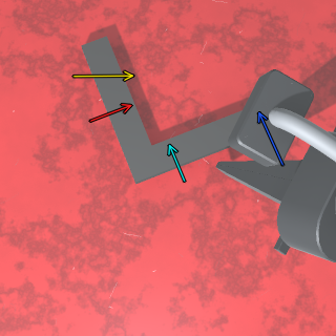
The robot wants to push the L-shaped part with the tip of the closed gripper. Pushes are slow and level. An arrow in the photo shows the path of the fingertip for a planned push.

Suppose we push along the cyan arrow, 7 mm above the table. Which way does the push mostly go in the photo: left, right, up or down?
up

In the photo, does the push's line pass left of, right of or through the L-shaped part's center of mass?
Through it

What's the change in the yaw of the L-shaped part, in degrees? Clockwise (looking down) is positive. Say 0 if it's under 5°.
0
